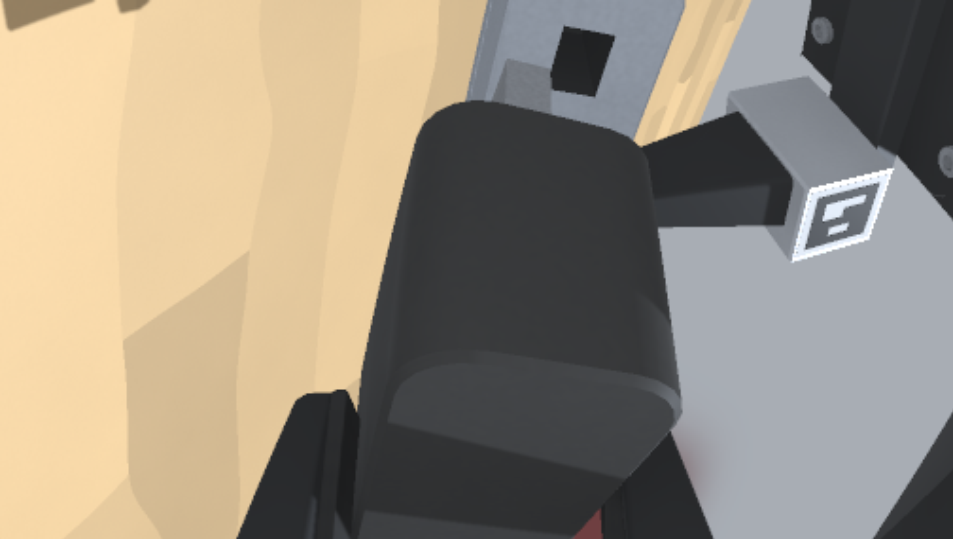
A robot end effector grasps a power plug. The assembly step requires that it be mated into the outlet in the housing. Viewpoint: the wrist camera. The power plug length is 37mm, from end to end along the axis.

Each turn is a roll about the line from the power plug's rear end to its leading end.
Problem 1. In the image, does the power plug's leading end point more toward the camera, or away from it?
away

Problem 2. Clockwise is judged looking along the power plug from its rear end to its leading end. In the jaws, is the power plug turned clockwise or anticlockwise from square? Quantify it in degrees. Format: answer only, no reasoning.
clockwise, 19°

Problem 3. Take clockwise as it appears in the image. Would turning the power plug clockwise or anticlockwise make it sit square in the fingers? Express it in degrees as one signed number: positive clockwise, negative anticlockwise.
-19
